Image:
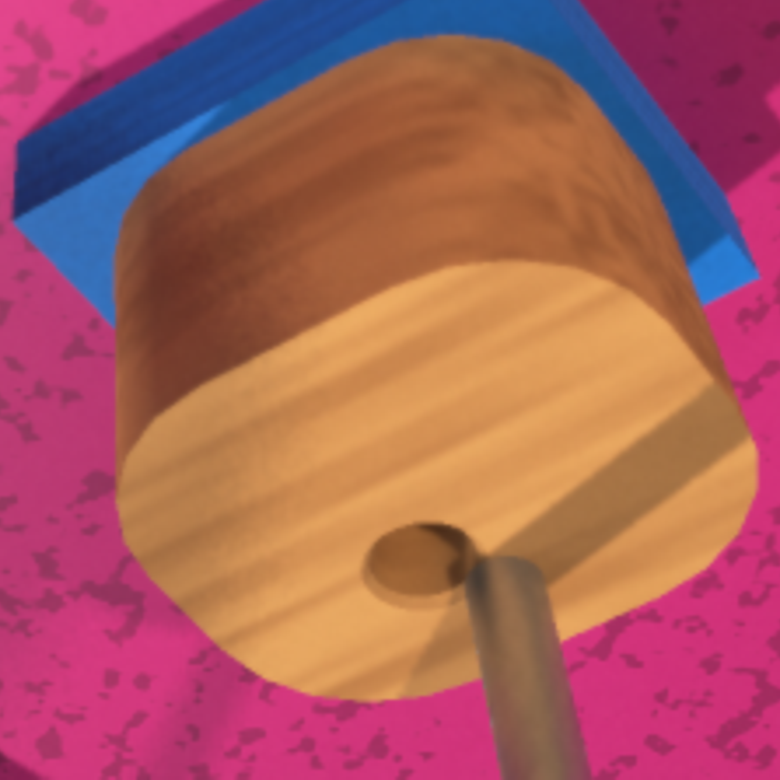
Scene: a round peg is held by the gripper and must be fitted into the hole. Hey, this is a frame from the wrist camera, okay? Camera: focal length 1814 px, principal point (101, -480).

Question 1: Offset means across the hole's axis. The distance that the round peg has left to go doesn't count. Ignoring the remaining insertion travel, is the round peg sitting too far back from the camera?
Yes.
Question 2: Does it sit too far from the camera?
Yes.
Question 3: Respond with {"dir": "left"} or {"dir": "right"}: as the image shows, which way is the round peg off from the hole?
{"dir": "right"}
